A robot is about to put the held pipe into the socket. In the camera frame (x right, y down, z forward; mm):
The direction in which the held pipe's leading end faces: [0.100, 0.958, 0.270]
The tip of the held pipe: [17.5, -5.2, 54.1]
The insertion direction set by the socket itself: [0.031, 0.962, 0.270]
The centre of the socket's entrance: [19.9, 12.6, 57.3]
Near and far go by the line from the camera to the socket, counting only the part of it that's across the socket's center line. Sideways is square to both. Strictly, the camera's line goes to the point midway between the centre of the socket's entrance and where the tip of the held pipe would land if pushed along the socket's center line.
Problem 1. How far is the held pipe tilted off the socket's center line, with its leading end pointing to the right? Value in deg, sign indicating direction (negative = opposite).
4
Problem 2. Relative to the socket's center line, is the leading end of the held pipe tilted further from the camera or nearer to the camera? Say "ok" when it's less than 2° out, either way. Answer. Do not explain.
ok
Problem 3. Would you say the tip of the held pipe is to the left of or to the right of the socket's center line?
left
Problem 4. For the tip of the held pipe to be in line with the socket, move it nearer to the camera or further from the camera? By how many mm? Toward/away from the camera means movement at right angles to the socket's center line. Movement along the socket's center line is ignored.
nearer, 1.0 mm
